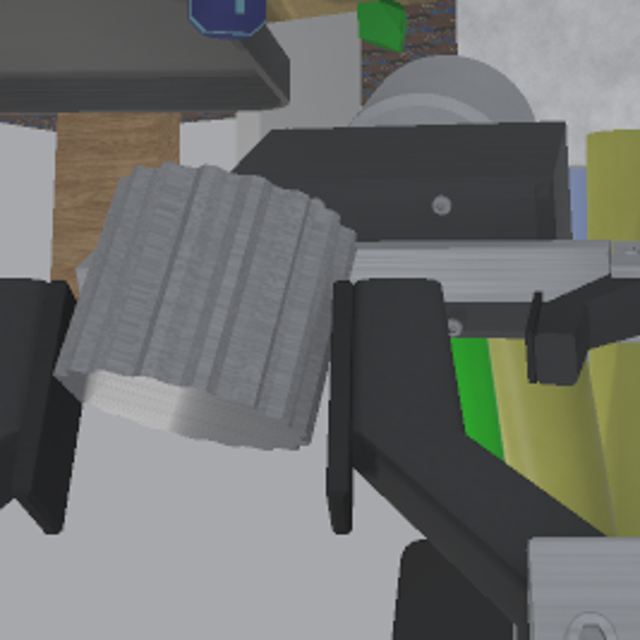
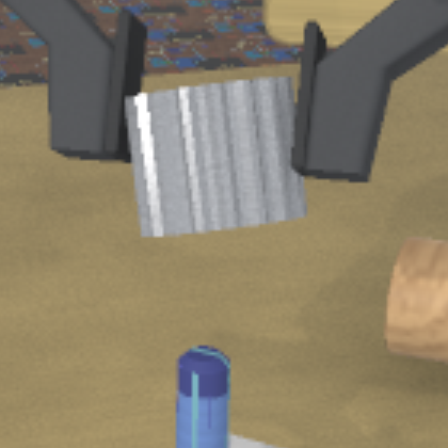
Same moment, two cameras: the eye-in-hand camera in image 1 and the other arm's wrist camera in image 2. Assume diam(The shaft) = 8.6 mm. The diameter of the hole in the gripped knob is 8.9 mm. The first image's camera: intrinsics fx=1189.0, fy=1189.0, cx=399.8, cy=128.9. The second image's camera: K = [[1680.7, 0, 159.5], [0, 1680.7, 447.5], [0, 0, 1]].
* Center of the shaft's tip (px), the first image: (226, 34)
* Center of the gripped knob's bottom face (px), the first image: (238, 217)
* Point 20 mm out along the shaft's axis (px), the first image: (223, 212)
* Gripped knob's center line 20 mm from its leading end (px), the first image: (185, 400)
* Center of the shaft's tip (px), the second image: (204, 353)
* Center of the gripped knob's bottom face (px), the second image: (224, 226)
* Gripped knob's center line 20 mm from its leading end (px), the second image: (208, 97)
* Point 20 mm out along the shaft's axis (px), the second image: (206, 238)
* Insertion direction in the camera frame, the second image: [0.00, 0.87, 0.49]
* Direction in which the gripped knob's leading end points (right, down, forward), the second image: [0.13, 0.98, 0.16]
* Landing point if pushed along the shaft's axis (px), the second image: (221, 346)
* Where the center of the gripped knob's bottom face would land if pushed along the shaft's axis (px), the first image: (242, 27)
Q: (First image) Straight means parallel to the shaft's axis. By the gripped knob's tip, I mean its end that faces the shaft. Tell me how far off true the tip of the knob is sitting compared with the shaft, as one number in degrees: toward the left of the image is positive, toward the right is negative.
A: -14°
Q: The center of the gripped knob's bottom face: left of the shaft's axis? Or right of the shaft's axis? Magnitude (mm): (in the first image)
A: Right, 1.7 mm
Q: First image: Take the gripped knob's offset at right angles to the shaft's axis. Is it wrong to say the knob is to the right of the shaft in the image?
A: No
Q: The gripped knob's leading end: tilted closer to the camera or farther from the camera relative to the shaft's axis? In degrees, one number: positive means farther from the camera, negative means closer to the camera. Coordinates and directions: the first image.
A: +17
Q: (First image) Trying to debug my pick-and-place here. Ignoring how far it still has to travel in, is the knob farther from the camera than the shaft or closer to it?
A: Closer
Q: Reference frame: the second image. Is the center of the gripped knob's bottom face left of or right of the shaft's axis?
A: Right
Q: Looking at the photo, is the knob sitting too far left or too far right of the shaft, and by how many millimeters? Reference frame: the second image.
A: Too far right, 2.8 mm
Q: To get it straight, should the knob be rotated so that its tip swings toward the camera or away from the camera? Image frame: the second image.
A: Away from the camera
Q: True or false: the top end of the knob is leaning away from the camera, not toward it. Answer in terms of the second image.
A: True
